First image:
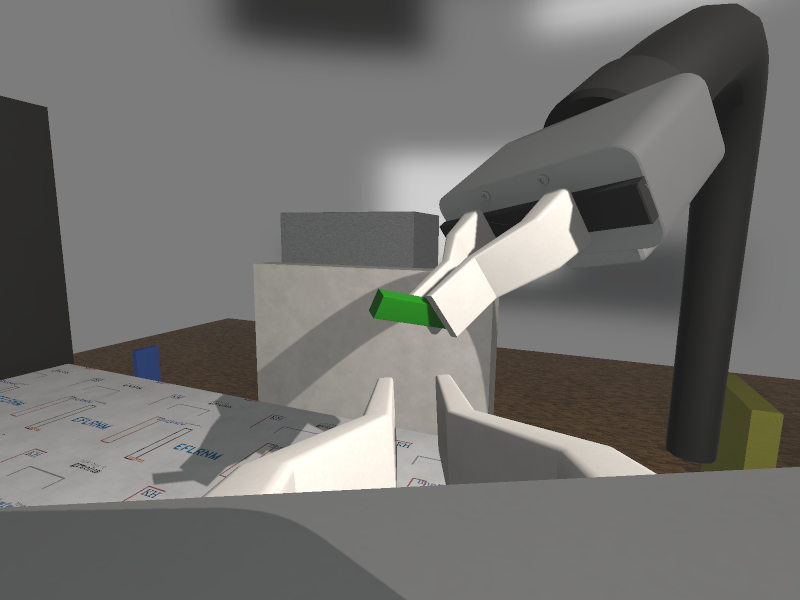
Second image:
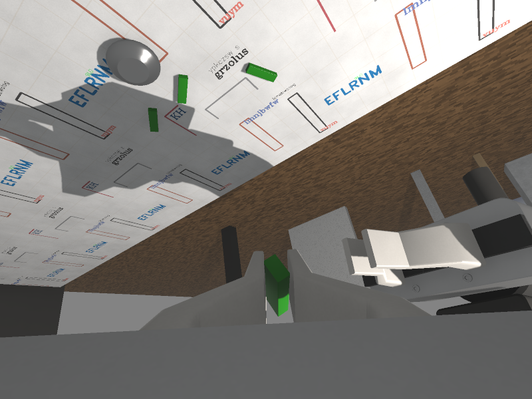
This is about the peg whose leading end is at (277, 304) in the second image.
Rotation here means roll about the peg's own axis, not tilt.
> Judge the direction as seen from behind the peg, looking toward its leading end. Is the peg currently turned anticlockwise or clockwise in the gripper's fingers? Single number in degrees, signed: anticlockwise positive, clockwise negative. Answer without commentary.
31
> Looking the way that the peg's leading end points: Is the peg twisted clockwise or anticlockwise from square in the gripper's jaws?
Anticlockwise
